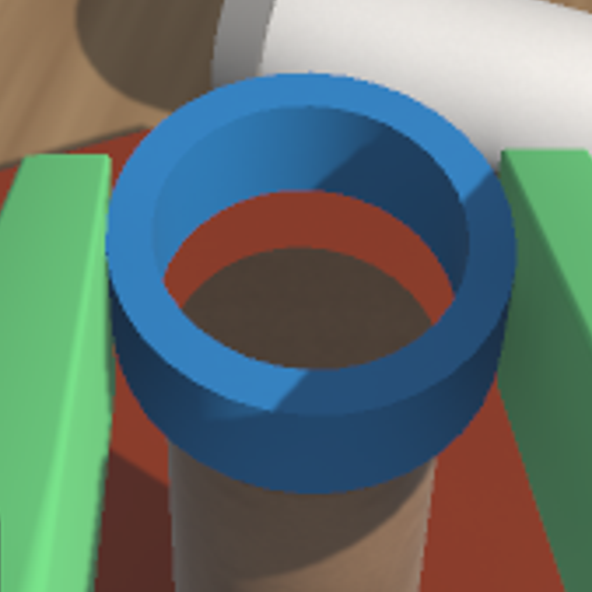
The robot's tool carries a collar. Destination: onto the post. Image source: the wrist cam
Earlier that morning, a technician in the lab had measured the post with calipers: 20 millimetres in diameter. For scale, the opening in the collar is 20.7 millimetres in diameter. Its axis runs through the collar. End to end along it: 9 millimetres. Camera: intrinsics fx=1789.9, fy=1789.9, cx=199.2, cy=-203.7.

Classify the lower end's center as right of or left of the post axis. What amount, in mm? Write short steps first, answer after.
Lower end at (306, 312), post at (304, 365)
Gap along the axis ≈ 6.3 mm
Pushed straight on, it lands at (304, 363)
Its miss has a component of 0.1 px left
Scale that way ≈ 14.12 px/mm
Offset = 0.1 / 14.12 = 0.0 mm
=> 0.0 mm
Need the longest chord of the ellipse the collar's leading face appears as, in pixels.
390 px
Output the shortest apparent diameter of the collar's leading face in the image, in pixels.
336 px
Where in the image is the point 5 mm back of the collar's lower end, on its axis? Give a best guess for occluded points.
(308, 269)
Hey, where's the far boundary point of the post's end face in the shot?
(309, 247)
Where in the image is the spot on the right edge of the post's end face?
(445, 374)
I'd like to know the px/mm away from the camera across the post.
12.5
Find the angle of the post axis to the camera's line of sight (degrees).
32°
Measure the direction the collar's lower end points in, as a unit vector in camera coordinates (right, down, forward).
[0.01, 0.76, 0.65]
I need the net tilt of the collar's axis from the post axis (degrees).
0°
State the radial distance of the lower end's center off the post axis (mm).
0.2 mm
